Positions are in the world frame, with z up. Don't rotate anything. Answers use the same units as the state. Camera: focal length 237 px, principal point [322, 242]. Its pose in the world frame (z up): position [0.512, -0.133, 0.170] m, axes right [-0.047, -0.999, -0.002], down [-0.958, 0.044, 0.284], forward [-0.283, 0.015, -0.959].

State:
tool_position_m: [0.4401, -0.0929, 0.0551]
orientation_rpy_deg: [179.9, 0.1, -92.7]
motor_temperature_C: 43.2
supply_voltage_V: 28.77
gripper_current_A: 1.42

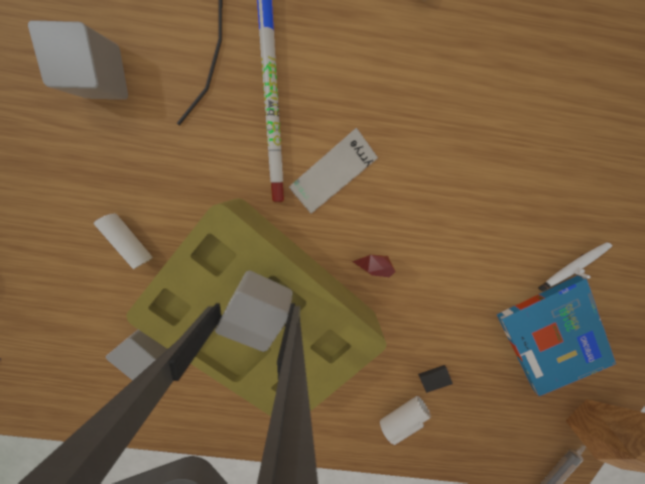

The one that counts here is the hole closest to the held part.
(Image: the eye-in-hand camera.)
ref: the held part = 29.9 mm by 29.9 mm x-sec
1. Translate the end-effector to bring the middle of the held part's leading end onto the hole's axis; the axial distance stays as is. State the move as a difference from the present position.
[-0.0100, -0.0063, 0.0000]
